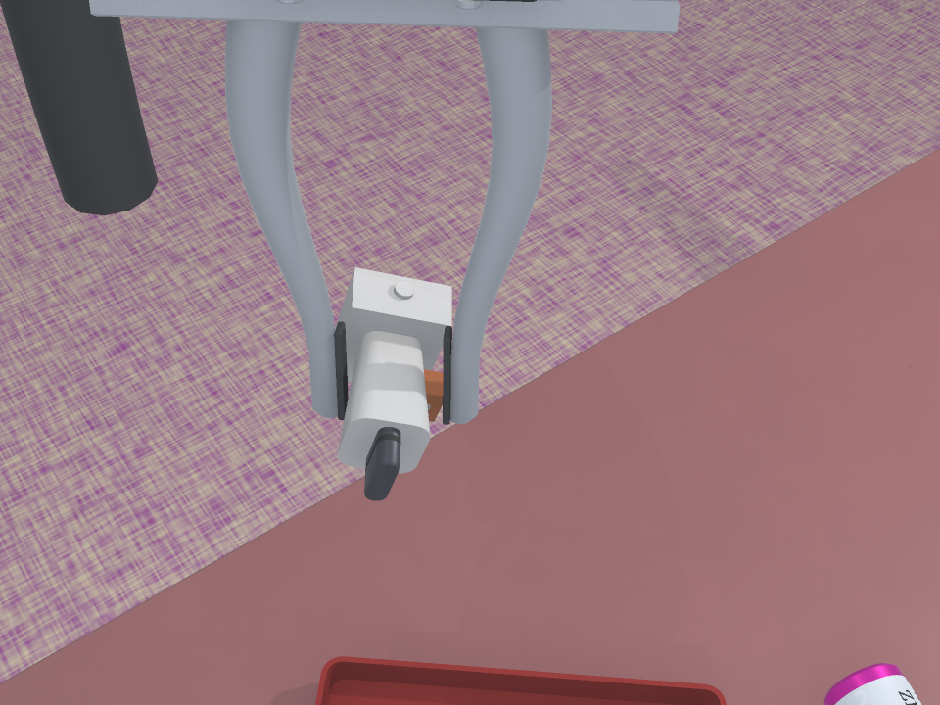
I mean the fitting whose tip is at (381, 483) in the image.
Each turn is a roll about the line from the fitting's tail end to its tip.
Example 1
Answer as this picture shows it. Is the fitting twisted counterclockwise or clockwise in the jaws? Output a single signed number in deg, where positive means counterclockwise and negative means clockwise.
-17
